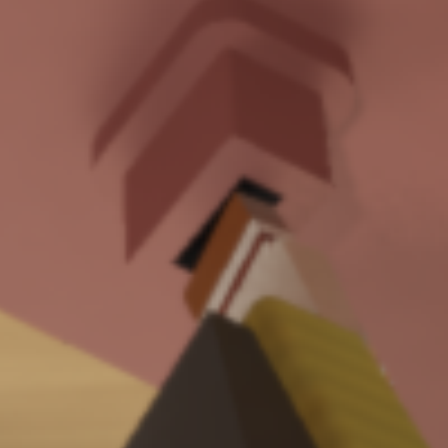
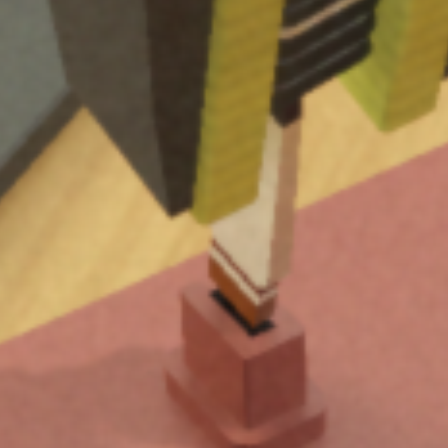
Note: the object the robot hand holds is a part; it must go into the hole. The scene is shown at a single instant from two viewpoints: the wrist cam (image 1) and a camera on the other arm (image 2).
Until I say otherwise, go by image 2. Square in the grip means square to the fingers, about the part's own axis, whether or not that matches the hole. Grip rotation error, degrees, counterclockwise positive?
+4°
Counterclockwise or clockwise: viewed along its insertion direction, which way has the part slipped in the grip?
It has slipped counterclockwise in the grip.
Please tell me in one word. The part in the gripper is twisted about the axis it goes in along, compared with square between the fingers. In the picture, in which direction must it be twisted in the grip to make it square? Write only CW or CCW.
CW
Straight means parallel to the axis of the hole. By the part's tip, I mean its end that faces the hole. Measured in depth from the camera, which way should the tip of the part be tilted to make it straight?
Toward the camera
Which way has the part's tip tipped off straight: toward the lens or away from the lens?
Away from the lens, by 15°.
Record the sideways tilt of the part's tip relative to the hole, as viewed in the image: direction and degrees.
Left, 5°
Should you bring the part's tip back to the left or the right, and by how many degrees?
The right, 5°
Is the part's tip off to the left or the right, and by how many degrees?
The left, 5°
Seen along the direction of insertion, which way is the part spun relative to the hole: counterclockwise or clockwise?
It's spun counterclockwise.
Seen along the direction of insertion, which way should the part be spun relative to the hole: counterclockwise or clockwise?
It should be spun clockwise.
